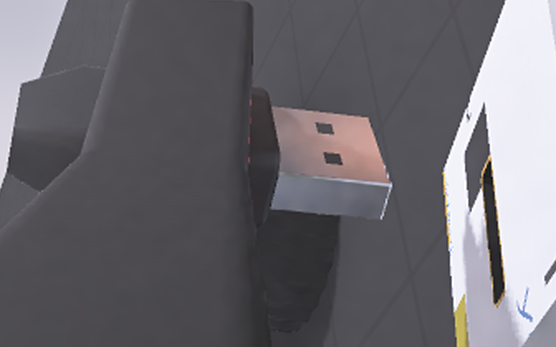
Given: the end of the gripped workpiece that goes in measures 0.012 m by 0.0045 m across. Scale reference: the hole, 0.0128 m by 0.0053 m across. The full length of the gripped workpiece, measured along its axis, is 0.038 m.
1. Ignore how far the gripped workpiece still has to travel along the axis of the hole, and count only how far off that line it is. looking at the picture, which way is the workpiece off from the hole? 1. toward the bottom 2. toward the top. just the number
2

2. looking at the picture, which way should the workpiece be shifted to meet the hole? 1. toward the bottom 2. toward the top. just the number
1

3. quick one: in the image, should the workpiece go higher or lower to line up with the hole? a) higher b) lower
b

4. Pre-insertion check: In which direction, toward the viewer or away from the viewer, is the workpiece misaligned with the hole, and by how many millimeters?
Away from the viewer, 9.4 mm

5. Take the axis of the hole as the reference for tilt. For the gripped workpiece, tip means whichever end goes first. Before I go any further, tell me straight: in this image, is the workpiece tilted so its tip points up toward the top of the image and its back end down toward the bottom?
No

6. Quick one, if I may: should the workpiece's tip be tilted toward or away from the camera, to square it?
Toward

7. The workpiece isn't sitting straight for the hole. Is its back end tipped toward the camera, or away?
Toward
